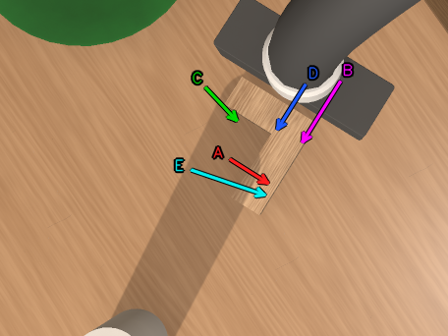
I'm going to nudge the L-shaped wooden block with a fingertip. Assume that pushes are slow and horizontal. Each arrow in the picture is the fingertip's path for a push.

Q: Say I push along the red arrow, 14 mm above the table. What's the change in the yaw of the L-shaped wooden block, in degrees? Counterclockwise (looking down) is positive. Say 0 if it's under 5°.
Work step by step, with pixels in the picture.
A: The push goes from (230, 159) to (267, 182).
In the picture, it goes mostly right.
The center of mass is at (268, 142).
The push's line passes below the center of mass.
Pushing right, below the center of mass, turns it counterclockwise.
Answer: 26
